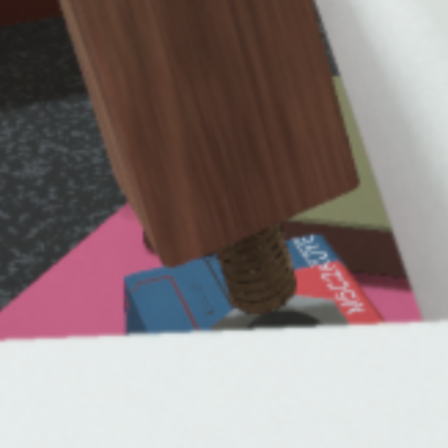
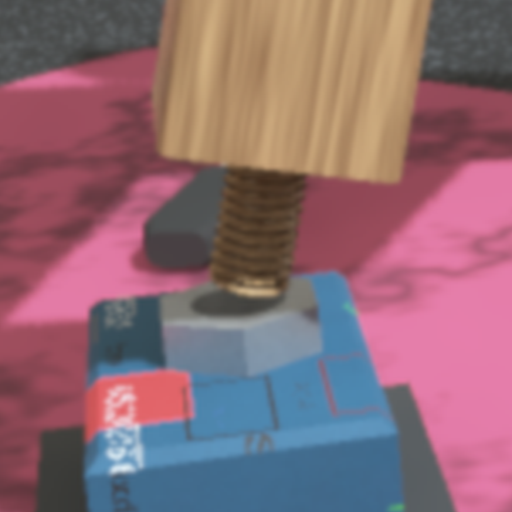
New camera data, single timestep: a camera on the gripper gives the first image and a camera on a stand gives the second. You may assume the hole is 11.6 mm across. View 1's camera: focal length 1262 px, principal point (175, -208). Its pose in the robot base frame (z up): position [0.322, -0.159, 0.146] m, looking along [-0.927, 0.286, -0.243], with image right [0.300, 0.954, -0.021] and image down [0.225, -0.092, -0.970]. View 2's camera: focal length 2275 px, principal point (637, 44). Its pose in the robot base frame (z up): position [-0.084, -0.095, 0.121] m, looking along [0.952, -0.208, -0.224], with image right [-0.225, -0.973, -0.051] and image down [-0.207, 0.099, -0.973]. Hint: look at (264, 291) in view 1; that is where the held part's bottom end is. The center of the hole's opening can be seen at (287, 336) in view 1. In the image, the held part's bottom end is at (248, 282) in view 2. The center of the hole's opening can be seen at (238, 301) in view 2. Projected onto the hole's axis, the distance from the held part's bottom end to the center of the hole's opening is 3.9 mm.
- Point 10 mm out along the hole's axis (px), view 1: (287, 272)
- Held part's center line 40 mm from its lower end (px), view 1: (190, 39)
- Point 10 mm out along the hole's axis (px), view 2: (230, 222)
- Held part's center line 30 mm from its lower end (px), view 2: (287, 41)
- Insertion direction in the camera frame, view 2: [0.05, 0.97, 0.22]
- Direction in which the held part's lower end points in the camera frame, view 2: [-0.19, 0.96, 0.22]
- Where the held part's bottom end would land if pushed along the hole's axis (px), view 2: (251, 313)
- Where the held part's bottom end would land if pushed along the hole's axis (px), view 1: (264, 315)
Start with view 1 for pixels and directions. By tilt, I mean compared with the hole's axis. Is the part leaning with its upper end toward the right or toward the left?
Its upper end is leaning toward the left.
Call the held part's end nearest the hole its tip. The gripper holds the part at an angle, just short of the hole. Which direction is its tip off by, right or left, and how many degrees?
Right, 13.6 degrees
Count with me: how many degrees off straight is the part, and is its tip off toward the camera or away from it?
2.1 degrees, away from the camera.
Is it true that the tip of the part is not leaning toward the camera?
Yes
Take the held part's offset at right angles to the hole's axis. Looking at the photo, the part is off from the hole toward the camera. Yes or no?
No
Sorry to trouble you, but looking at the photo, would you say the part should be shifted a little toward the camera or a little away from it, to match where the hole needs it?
toward
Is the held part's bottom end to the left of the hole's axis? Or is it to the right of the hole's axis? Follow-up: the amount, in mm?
Left, 3 mm
